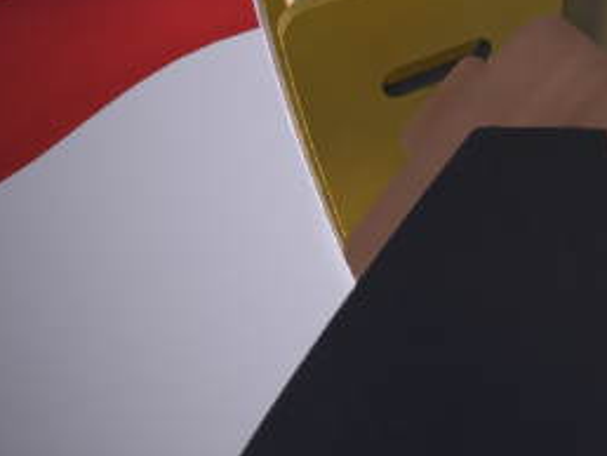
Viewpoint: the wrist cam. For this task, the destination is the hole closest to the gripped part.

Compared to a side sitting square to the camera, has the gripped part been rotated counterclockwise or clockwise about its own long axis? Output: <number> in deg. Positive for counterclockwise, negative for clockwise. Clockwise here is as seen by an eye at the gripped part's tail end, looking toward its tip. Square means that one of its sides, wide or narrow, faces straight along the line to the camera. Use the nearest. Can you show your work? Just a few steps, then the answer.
Across its tip, its midline runs from (405, 142) to (475, 57)
Square to the camera, that would run from (397, 136) to (482, 65)
So it's rolled about 14° counterclockwise
Answer: 14
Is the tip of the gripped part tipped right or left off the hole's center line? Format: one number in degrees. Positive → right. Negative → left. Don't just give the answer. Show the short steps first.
Tip at (439, 100)
10 mm back along its center line: (469, 137)
If it were straight, that would be at (468, 140)
The difference has a component of 2.4 px right
At about 6.71 px/mm, that's 2.4 / 6.71 = 0.4 mm
Its tail end leans asin(0.4 / 10) = 2° that way, so its tip points left
Answer: -2
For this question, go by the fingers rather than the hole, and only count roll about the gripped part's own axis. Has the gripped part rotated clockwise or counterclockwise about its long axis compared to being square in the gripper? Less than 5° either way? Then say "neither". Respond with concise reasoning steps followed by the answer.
Across its tip, its midline runs from (405, 142) to (475, 57)
Square in the fingers, that would run from (393, 131) to (485, 70)
So it's rolled about 24° counterclockwise
Answer: counterclockwise
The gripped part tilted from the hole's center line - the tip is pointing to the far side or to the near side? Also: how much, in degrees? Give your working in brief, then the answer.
Tip at (439, 100)
10 mm back along its center line: (469, 137)
If it were straight, that would be at (468, 140)
The difference has a component of 1.5 px to the near side
At about 4.23 px/mm, that's 1.5 / 4.23 = 0.4 mm
Its tail end leans asin(0.4 / 10) = 2° that way, so its tip points to the far side
Answer: far side, 2°
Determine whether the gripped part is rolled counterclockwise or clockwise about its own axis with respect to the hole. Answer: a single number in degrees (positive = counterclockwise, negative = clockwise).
38
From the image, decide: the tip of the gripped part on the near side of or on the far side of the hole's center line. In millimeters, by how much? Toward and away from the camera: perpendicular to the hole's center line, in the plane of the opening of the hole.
near side, 1.4 mm
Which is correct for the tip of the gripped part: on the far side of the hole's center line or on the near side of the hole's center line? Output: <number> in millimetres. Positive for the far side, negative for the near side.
-1.4
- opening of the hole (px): (438, 67)
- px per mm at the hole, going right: 5.9
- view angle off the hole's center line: 45°
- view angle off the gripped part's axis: 45°
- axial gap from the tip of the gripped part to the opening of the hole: 7.3 mm
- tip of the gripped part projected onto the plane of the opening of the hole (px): (420, 73)
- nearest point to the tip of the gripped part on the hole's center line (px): (458, 93)
